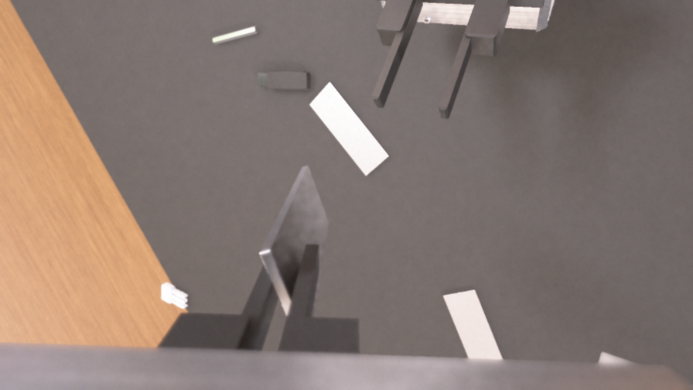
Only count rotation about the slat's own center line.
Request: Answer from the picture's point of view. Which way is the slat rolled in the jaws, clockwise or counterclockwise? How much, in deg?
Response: counterclockwise, 19.5 degrees
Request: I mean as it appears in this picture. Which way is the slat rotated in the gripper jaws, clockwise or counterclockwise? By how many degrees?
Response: counterclockwise, 19.5 degrees
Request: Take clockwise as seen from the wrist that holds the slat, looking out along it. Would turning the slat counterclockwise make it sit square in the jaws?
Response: no
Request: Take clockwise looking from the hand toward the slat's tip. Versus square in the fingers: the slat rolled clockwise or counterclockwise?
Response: counterclockwise
